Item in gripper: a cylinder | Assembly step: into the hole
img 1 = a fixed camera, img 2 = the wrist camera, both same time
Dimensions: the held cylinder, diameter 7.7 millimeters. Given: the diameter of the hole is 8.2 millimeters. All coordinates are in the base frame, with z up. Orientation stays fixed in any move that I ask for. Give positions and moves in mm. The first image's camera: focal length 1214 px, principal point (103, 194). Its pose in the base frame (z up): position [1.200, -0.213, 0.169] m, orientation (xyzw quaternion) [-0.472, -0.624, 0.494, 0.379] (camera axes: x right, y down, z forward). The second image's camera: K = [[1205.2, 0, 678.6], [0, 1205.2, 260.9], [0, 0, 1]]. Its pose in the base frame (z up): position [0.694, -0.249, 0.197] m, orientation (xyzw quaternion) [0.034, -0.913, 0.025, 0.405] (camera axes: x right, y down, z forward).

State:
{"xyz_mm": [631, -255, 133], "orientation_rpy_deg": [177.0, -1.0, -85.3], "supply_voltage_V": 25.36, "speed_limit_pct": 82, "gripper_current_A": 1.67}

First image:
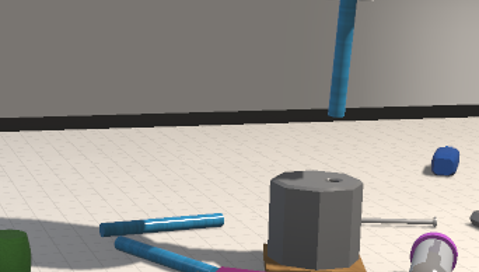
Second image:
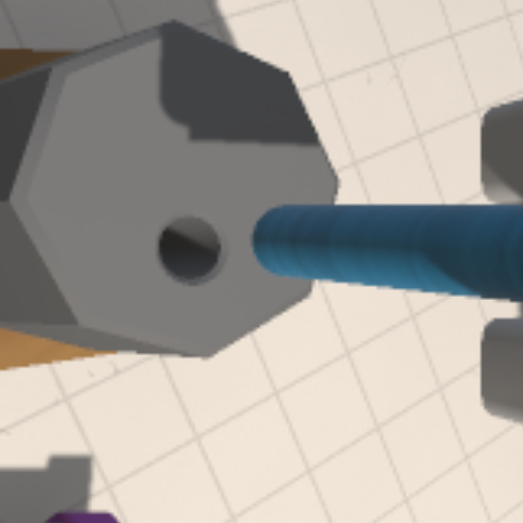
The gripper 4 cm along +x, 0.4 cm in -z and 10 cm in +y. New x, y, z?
[671, -155, 129]

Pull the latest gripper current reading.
1.67 A
